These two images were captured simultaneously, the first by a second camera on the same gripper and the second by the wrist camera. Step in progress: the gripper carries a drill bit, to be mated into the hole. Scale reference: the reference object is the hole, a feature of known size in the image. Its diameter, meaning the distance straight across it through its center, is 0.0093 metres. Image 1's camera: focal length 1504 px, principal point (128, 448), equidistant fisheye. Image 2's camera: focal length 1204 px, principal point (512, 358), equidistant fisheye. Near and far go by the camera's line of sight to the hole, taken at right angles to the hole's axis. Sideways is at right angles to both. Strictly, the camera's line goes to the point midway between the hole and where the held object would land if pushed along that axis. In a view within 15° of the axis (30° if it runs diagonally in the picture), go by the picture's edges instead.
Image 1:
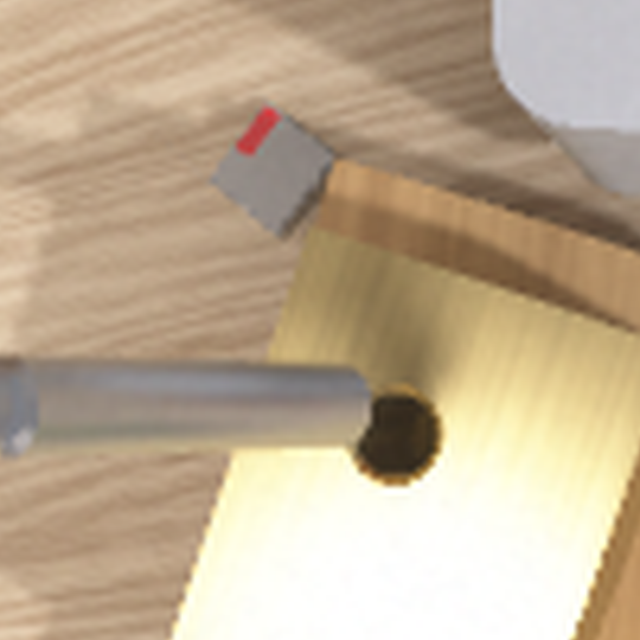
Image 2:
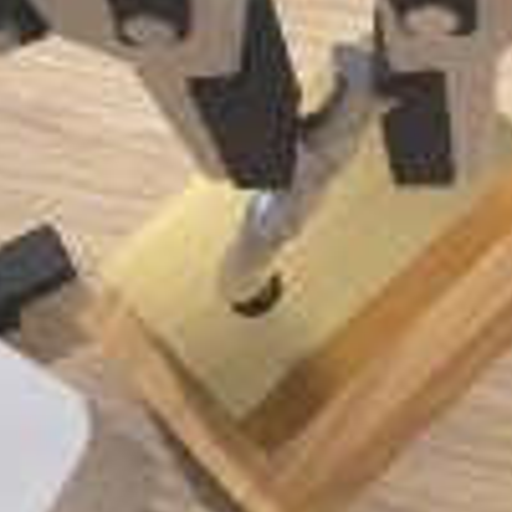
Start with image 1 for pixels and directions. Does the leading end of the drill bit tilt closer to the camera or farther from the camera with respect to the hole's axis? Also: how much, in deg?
Closer, 21 deg

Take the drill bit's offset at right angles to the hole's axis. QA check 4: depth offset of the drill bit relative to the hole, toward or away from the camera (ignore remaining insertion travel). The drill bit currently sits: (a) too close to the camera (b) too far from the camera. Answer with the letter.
b

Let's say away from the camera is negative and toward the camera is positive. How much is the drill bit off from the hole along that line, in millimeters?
-1.6 mm

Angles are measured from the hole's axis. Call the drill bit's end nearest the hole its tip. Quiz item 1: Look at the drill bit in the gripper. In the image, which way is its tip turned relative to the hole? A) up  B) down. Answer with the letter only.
A

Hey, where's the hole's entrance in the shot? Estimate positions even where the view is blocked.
(393, 435)

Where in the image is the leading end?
(344, 405)

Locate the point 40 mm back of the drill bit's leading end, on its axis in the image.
(32, 406)

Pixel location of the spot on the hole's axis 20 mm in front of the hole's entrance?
(336, 433)

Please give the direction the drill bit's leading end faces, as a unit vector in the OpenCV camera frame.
[0.74, -0.02, 0.68]

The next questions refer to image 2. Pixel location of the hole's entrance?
(253, 289)

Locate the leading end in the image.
(237, 280)

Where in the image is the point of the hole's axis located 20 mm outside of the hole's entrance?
(230, 247)

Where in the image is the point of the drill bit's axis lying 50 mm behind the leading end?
(284, 201)

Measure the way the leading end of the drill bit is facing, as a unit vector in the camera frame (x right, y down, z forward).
[-0.34, 0.15, 0.93]

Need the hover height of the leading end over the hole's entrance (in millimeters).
13.2 mm

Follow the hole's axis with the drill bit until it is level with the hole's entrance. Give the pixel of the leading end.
(252, 305)

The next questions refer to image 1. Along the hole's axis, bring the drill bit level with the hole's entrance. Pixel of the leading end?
(381, 408)

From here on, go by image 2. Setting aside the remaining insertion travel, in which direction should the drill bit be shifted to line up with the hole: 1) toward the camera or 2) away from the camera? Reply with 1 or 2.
2
